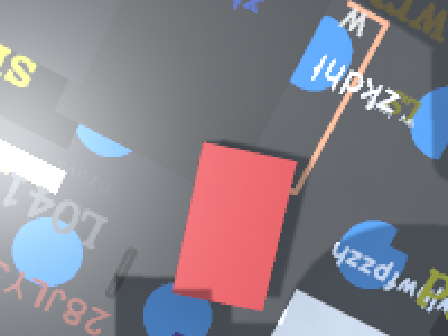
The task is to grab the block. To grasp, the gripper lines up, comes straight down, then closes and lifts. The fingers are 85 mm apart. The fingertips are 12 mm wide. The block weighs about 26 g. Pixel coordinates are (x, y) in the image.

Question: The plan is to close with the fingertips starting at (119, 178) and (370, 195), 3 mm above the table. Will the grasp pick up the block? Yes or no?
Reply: Yes
